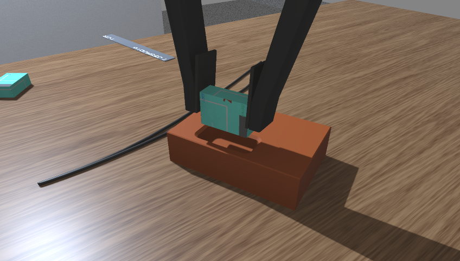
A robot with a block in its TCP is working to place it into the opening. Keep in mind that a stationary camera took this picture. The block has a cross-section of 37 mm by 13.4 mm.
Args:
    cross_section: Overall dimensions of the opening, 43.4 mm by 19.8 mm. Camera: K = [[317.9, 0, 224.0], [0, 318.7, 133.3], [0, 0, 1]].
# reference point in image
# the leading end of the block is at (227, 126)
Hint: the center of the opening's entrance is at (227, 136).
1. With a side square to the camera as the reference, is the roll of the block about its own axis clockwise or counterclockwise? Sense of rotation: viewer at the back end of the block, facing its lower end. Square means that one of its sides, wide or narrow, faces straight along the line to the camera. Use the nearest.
clockwise

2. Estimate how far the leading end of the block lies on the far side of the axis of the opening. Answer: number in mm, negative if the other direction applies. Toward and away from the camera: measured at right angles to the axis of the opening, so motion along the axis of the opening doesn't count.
-2.0

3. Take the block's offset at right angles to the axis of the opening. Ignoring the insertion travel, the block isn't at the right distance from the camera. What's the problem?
It's too close to the camera.

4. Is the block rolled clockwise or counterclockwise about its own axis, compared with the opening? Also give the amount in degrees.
0°

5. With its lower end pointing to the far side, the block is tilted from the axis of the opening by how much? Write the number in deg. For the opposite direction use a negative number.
0

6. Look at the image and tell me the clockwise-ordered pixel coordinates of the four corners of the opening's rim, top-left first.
(195, 135), (209, 122), (260, 138), (247, 153)

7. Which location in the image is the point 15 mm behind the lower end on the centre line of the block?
(227, 107)

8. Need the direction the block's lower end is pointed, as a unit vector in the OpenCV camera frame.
[0.01, 0.84, 0.55]

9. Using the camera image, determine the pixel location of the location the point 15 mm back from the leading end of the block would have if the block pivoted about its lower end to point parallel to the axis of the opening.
(227, 107)

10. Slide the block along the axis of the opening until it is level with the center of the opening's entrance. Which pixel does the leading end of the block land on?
(227, 138)
